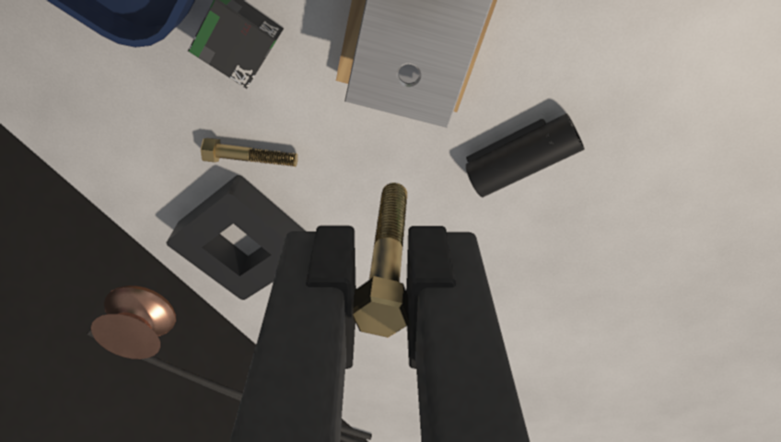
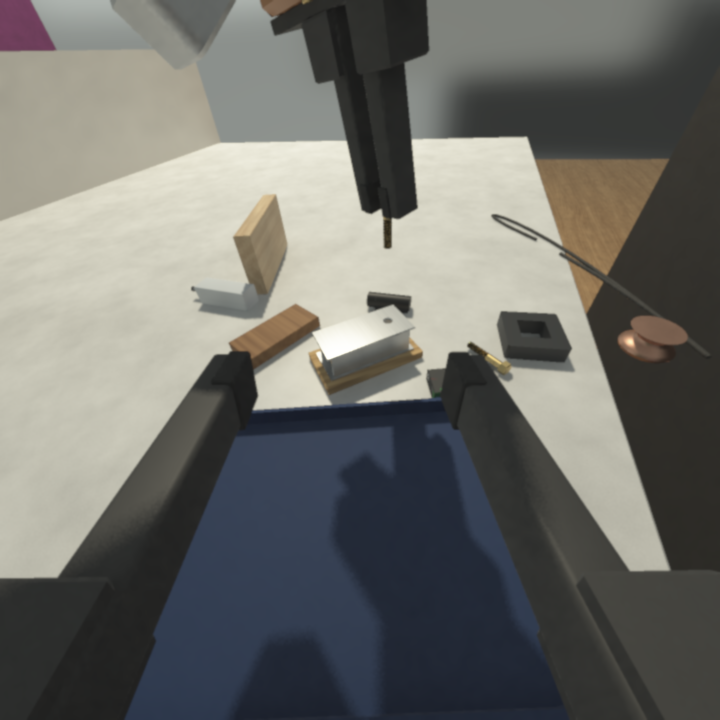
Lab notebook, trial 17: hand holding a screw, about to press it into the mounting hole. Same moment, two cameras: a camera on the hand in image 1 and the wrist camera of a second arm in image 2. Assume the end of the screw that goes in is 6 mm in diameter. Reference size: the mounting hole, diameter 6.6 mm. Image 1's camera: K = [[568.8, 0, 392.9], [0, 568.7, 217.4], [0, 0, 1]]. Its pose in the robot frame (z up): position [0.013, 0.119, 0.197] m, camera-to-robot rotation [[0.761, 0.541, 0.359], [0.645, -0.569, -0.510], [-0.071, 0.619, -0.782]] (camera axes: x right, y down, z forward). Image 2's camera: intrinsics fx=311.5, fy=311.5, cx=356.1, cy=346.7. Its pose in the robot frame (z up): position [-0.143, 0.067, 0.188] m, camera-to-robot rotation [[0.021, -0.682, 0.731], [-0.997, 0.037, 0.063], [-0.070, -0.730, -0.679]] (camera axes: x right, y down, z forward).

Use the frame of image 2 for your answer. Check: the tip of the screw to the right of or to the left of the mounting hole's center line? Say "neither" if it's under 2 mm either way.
neither
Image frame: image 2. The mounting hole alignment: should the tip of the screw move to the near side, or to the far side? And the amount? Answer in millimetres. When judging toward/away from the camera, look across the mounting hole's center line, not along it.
0 mm
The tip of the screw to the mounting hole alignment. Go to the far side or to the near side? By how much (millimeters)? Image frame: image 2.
0 mm
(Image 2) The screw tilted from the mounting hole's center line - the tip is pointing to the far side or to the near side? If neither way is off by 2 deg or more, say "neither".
neither
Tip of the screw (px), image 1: (394, 192)
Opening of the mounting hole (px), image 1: (408, 75)
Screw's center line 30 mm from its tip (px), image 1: (383, 287)
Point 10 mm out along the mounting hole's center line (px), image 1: (406, 89)
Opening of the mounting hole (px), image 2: (387, 320)
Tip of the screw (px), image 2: (387, 247)
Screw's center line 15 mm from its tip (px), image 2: (387, 224)
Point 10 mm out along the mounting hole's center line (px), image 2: (387, 310)
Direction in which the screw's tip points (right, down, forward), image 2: [0.07, 0.73, 0.68]
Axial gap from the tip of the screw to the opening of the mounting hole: 62 mm
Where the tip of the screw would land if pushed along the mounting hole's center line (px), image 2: (387, 320)
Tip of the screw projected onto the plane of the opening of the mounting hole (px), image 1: (408, 75)
